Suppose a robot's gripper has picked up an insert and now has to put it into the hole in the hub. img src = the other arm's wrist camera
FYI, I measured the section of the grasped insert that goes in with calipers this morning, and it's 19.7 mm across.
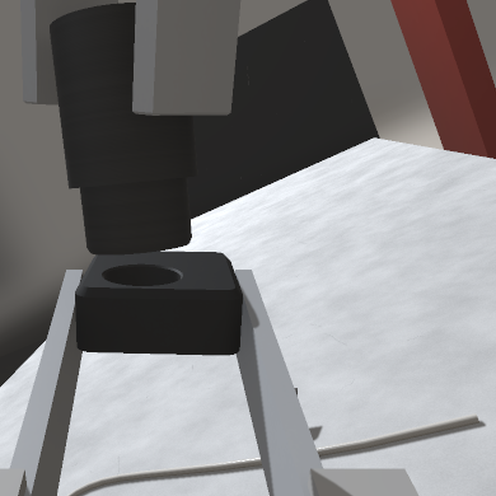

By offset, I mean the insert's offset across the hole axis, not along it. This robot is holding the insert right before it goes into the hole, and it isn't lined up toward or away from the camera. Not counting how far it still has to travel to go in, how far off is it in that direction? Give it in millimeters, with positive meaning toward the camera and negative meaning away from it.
+38.0 mm
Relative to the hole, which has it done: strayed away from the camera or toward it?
toward
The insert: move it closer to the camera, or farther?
Farther
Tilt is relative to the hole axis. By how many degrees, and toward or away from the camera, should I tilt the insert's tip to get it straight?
6 degrees, away from the camera.
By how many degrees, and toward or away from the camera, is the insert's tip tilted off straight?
6 degrees, toward the camera.
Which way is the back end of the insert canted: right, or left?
It's canted left.
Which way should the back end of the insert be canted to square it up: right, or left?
It should be canted right.
